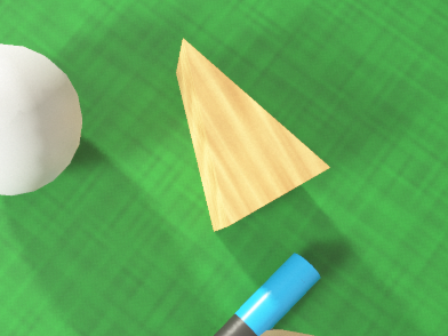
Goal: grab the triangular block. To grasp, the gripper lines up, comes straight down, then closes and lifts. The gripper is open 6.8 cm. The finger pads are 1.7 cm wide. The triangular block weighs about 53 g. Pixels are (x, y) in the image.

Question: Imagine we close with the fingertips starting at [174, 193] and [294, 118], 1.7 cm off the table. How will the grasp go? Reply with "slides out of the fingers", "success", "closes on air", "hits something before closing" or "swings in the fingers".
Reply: success
